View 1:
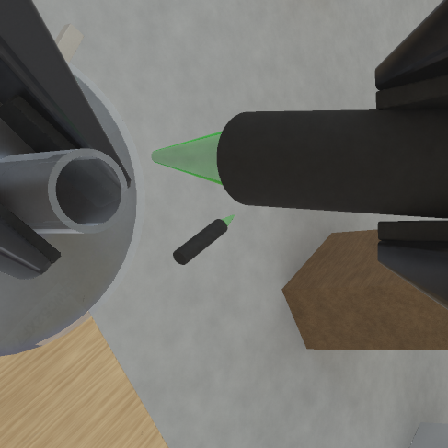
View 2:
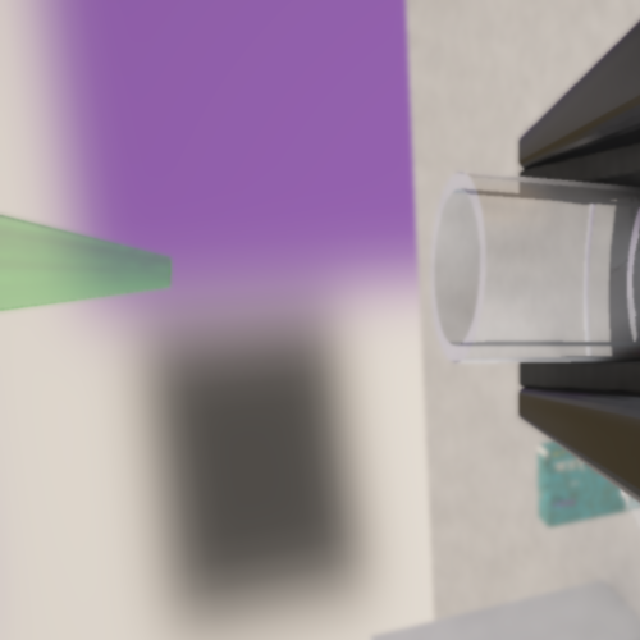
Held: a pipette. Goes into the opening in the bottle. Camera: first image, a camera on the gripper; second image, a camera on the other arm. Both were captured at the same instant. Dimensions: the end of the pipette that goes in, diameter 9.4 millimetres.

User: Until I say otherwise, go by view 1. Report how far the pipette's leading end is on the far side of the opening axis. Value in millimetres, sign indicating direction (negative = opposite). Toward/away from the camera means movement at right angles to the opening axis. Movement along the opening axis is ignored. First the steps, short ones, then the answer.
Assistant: View 1: tip at [156, 156], opening at [90, 191]
View 2: tip at [170, 272], opening at [455, 267]
Let g be the gap along the axis, d the offset away from view 1's camera, and s the offset downward in view 1
s ≈ -4.9 mm
In view 1 it looks 9.2 mm out along the axis: 0.56 g + 0.83 d + 0.03 s = 9.2
In view 2 it looks 17.1 mm out along the axis: 0.96 g + 0.15 d + 0.24 s = 17.1
Solving: g = 19.3 mm, d = -1.8 mm
=> -1.8
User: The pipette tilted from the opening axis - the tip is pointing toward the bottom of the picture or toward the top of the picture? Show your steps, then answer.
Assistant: Tip at [156, 156]
30 mm back along its center line: [316, 160]
If it were straight, that would be at [313, 144]
The difference has a component of 15.9 px toward the bottom of the picture
At about 7.65 px/mm, that's 15.9 / 7.65 = 2.1 mm
Its tail end leans asin(2.1 / 30) = 4° that way, so its tip points toward the top of the picture
=> Up
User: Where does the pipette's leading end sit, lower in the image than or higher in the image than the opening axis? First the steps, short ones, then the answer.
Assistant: Tip at [156, 156], opening at [90, 191]
Gap along the axis ≈ 19.4 mm
Pushed straight in, it lands at [76, 162]
Its miss has a component of 29.3 px toward the top of the picture
Scale that way ≈ 6.0 px/mm
Offset = 29.3 / 6.0 = 4.9 mm
=> Higher
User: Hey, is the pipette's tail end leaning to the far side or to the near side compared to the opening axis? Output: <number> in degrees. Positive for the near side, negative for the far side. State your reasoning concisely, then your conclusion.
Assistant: If it were straight, the pipette would be seen about 39° from end-on
It's seen about 40° from end-on
Its tail end leans 40 - 39 = 1° to the far side, so its tip points to the near side
=> -1
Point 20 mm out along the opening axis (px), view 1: [172, 187]
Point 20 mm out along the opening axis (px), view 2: [159, 255]
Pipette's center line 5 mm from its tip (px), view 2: [75, 267]
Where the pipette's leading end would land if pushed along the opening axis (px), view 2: [476, 282]
